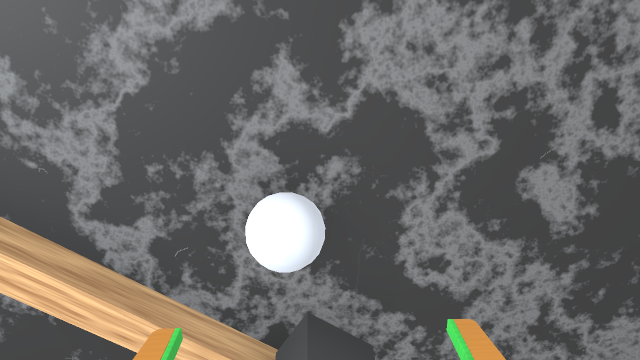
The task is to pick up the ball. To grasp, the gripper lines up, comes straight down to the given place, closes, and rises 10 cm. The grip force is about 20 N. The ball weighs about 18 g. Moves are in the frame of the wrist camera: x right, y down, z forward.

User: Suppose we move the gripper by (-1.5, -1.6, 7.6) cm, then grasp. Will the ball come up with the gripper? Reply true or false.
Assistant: true
